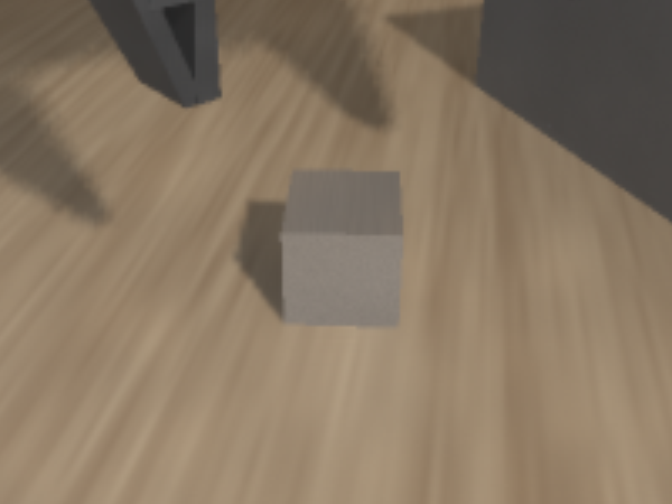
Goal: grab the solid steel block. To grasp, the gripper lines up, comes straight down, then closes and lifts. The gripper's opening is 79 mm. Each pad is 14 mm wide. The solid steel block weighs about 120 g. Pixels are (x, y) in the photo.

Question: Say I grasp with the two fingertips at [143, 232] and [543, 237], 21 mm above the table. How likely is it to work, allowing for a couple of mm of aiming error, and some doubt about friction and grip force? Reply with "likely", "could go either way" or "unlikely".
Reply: could go either way
